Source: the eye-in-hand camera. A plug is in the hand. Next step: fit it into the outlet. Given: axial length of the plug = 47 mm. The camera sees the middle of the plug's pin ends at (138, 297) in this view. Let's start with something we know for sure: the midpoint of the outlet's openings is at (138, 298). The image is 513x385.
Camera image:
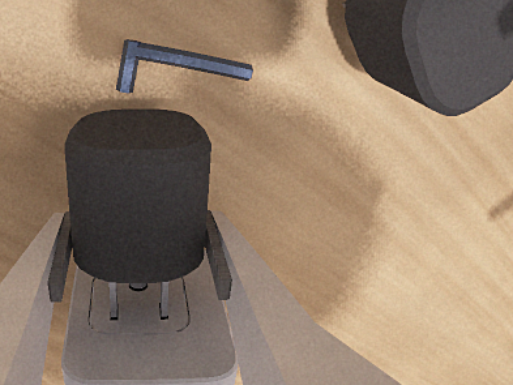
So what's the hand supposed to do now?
It's lined up and straight, so slide it straight in.

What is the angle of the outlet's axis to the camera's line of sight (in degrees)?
51 degrees

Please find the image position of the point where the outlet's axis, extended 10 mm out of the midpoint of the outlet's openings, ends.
(138, 268)

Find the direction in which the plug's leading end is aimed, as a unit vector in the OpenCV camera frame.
[0.01, 0.89, 0.46]

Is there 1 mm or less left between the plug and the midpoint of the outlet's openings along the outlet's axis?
Yes

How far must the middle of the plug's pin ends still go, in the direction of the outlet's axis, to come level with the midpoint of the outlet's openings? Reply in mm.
0.2 mm

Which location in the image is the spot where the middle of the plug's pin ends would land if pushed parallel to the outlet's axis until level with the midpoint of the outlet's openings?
(138, 298)
